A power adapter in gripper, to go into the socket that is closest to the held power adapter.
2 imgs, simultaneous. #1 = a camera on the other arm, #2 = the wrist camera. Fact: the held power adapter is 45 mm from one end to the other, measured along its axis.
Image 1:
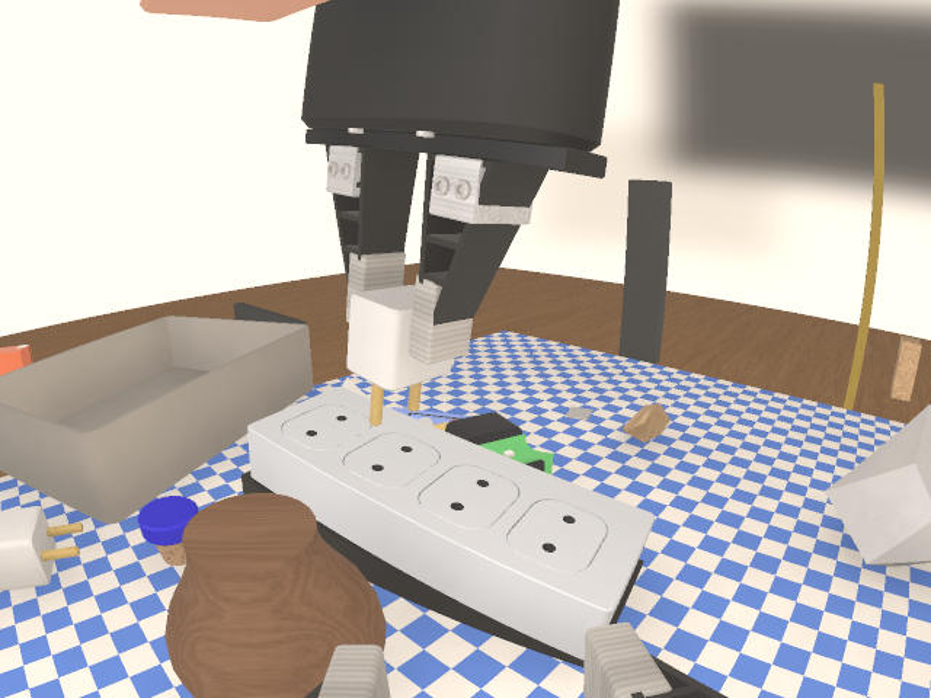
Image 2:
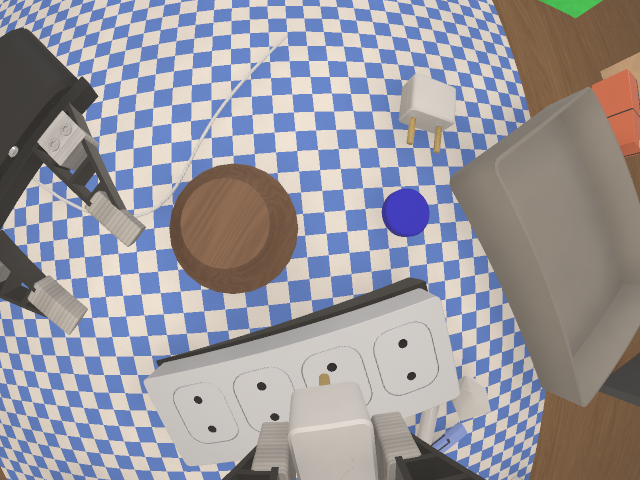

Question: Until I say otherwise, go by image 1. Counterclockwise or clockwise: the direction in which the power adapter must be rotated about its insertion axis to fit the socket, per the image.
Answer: counterclockwise

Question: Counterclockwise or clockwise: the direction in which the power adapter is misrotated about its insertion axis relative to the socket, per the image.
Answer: clockwise

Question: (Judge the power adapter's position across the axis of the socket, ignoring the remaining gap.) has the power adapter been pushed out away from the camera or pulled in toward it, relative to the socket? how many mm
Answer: pulled in toward the camera, 8.1 mm

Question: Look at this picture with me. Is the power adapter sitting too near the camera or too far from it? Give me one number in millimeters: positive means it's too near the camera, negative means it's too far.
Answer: +8.1 mm

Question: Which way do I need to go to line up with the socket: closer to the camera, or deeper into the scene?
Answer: Deeper into the scene.

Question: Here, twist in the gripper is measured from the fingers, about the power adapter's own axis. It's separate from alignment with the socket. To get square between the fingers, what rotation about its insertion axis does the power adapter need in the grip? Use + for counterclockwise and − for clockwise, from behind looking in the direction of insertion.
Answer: -4°
